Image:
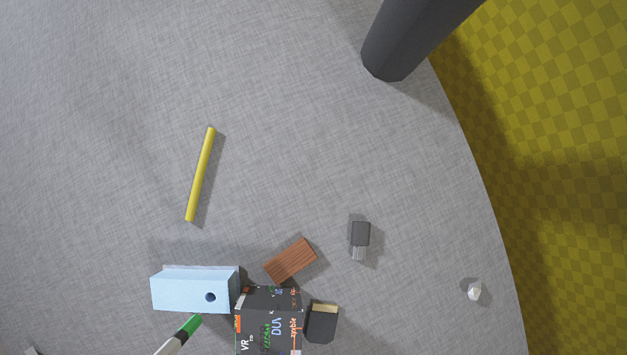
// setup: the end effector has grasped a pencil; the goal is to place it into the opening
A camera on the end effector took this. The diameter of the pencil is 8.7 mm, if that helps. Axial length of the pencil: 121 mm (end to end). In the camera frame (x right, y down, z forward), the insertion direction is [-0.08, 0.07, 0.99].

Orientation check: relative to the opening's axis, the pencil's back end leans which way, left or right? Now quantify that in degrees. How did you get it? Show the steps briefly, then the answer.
Leading end at (202, 313)
50 mm back along its center line: (182, 335)
If it were straight, that would be at (181, 341)
The difference has a component of 0.8 px right
At about 1.54 px/mm, that's 0.8 / 1.54 = 0.5 mm
Its back end leans asin(0.5 / 50) = 1° that way, so its leading end points left
Answer: right, 1 degree
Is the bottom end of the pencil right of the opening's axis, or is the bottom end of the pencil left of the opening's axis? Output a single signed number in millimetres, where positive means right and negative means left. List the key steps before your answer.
Leading end at (202, 313), opening at (210, 297)
Gap along the axis ≈ 41.7 mm
Pushed straight in, it lands at (214, 297)
Its miss has a component of 3.9 px right
Scale that way ≈ 1.09 px/mm
Offset = 3.9 / 1.09 = 3.6 mm
Answer: 3.6
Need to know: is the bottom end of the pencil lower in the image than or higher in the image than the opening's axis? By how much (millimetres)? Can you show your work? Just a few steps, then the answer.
Leading end at (202, 313), opening at (210, 297)
Gap along the axis ≈ 41.7 mm
Pushed straight in, it lands at (214, 297)
Its miss has a component of 0.7 px up in the image
Scale that way ≈ 1.06 px/mm
Offset = 0.7 / 1.06 = 0.7 mm
Answer: higher, 0.7 mm
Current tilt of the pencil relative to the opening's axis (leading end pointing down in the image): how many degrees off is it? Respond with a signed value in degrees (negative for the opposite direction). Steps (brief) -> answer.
Leading end at (202, 313)
50 mm back along its center line: (182, 335)
If it were straight, that would be at (181, 341)
The difference has a component of 5.8 px up in the image
At about 1.45 px/mm, that's 5.8 / 1.45 = 4.0 mm
Its back end leans asin(4.0 / 50) = 5° that way, so its leading end points down in the image
Answer: 5
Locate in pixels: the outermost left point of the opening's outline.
(205, 297)
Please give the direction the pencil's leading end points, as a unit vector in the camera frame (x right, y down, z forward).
[-0.09, 0.15, 0.98]
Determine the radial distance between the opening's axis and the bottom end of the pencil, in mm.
3.6 mm
